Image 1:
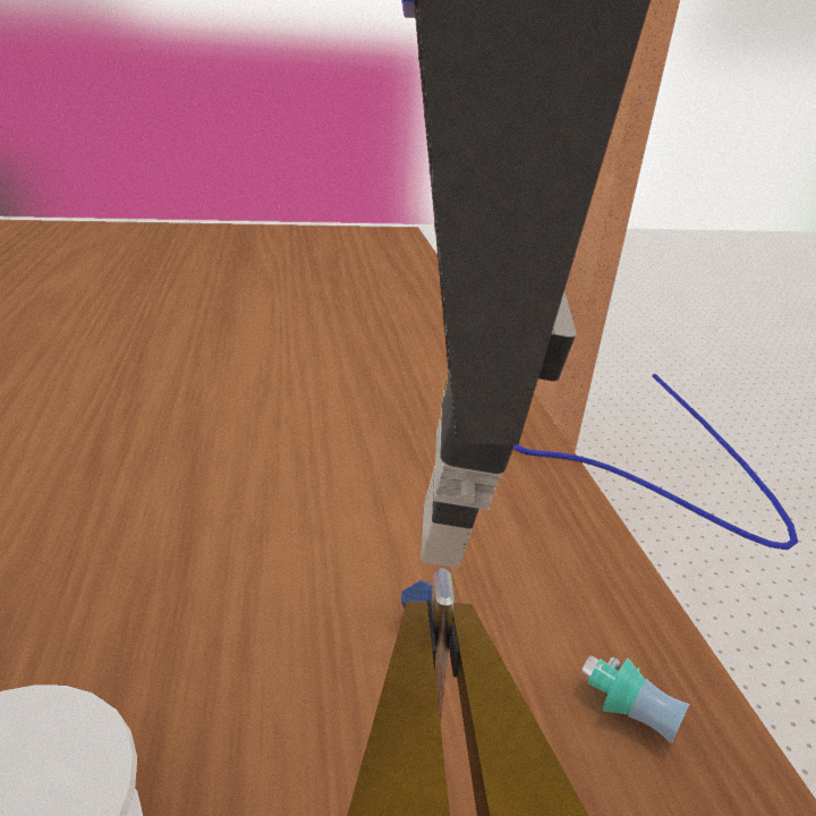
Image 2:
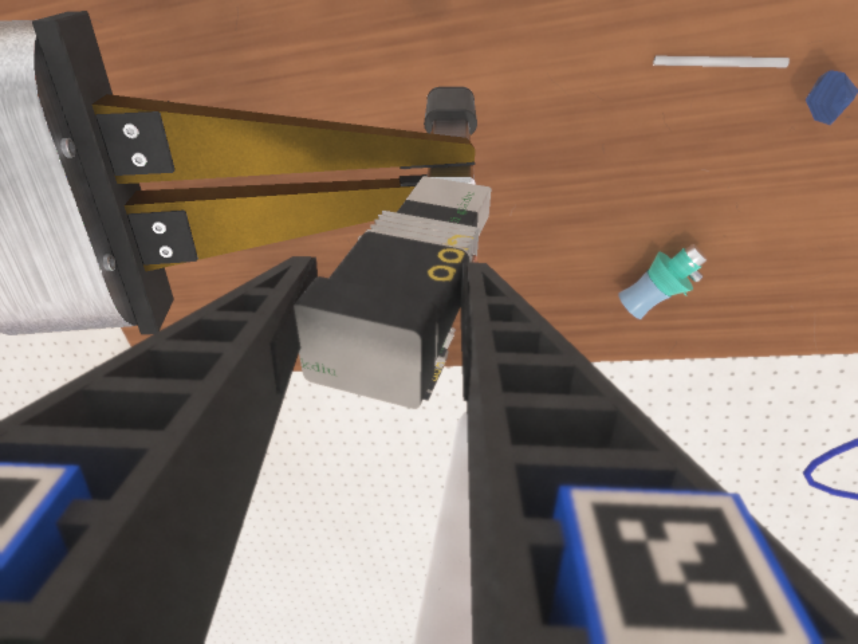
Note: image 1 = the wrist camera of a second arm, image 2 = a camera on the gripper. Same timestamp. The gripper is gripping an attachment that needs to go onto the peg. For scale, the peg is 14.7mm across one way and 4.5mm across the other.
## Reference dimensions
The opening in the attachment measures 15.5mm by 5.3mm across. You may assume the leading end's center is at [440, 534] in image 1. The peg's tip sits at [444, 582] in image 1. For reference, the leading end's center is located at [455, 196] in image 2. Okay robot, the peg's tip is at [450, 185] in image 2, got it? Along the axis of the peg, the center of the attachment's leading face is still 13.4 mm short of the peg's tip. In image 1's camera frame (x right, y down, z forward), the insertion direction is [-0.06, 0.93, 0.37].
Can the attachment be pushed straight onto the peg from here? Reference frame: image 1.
No. Tilt the attachment's rear end 7.9° left and 15.7° away from the camera, pivoting on its leading end. Twist it 2.8° counterclockwise, as seen from its rear end. Shift the attachment 2.0 mm right and 1.2 mm toward the camera. Then guide it straight on.
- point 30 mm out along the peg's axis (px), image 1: [454, 478]
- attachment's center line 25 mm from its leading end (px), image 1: [462, 462]
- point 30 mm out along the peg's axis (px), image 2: [450, 227]
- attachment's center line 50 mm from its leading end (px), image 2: [391, 302]
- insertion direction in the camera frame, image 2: [0.03, -0.55, 0.83]
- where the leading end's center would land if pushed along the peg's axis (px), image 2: [455, 179]
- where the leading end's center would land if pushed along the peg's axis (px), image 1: [436, 578]
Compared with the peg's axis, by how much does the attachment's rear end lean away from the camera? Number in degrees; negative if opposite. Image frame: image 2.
5.9
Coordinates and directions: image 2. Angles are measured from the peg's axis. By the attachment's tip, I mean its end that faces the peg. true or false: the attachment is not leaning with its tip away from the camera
true
